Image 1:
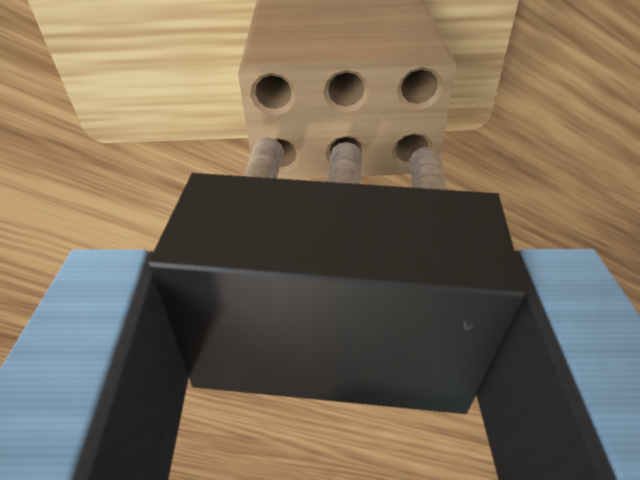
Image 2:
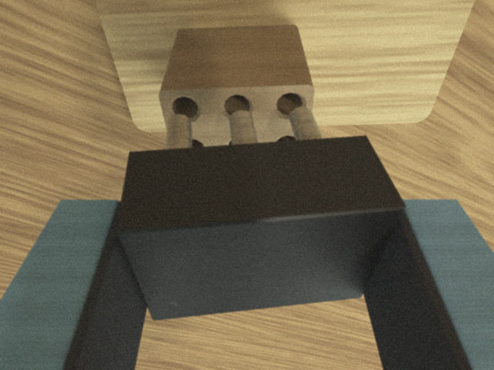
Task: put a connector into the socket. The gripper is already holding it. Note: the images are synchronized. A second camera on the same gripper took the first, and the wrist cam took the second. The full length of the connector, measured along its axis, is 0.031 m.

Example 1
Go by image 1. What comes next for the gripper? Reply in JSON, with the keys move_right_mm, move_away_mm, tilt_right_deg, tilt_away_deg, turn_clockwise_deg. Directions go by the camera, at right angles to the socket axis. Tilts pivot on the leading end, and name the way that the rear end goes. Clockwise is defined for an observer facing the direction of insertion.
{"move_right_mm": 1.2, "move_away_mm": -4.6, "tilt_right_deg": 6, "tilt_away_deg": 1, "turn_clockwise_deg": -3}

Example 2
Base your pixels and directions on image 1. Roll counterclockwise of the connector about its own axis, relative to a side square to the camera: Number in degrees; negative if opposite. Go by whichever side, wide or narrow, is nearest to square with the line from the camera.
2
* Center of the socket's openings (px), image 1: (346, 124)
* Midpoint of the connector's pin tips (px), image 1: (344, 186)
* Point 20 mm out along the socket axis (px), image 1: (353, 198)
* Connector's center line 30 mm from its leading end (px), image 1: (329, 346)
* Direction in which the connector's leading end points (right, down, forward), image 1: [0.10, -0.68, 0.72]
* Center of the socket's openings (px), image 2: (238, 129)
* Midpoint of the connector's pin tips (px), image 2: (241, 144)
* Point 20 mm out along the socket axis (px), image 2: (237, 189)
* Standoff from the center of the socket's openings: 1.1 cm
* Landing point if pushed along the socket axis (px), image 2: (241, 112)
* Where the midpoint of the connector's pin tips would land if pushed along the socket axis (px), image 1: (341, 147)
